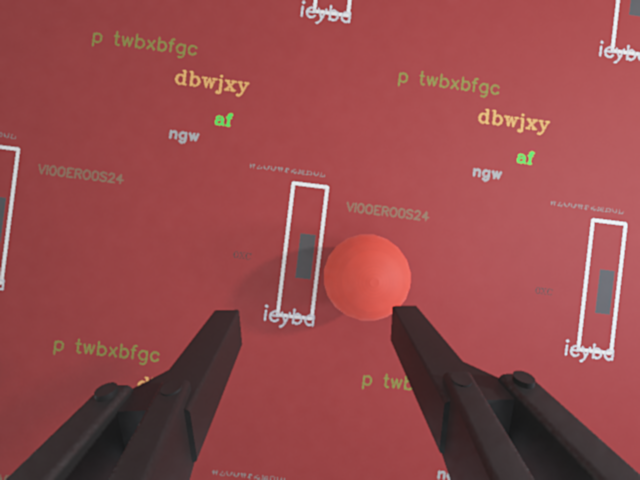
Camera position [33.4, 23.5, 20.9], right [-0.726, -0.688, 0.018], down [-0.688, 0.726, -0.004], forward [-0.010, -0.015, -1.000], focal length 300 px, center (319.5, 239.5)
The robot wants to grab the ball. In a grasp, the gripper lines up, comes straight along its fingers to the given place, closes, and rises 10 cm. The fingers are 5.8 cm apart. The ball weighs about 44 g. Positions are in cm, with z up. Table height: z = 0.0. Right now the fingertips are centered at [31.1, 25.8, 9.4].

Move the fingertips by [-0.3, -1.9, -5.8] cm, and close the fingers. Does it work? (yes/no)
no
